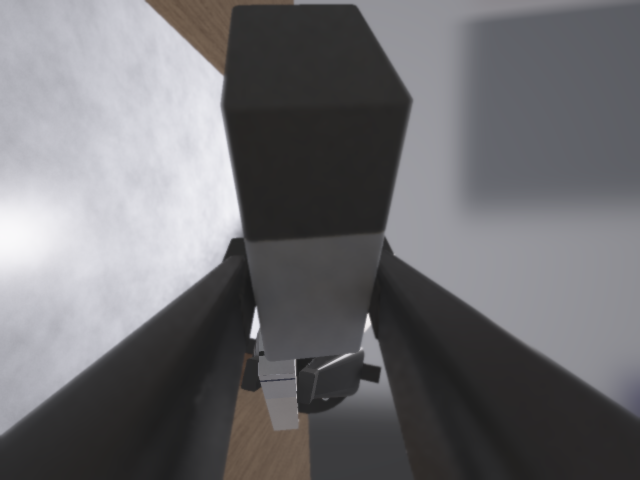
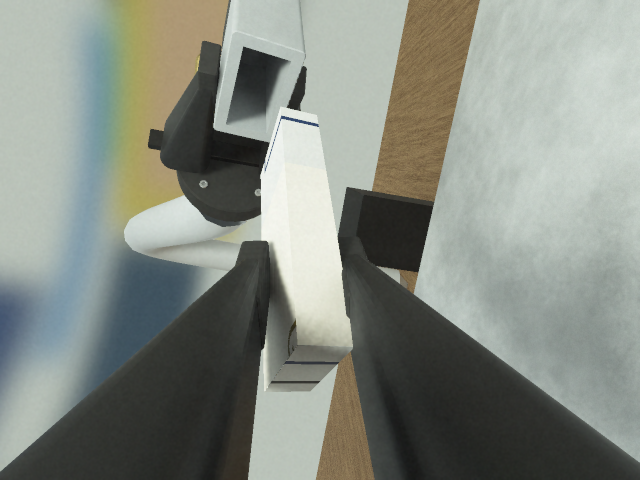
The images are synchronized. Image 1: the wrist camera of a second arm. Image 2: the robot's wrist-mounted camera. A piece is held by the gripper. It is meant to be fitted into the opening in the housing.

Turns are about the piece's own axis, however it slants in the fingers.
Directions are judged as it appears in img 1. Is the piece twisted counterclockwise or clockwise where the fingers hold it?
counterclockwise
